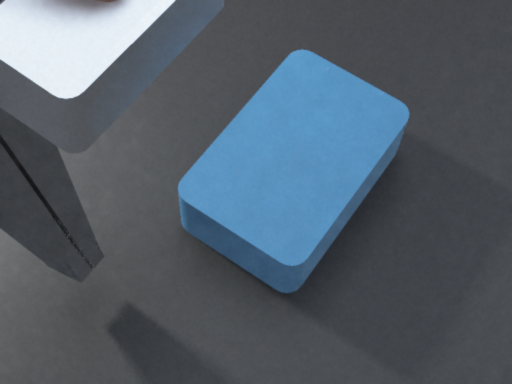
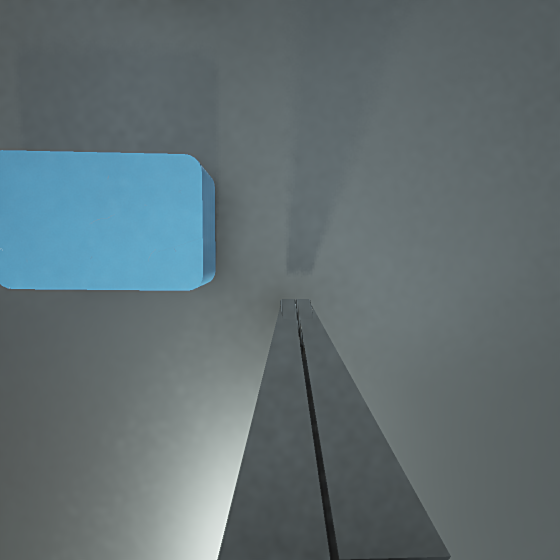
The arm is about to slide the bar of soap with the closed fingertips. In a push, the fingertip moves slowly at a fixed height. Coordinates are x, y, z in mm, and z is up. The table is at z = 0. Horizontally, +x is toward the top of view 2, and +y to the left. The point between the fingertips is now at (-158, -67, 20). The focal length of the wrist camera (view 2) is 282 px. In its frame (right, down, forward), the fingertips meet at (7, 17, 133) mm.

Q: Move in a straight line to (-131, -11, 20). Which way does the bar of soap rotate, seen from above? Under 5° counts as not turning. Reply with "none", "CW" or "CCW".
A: none
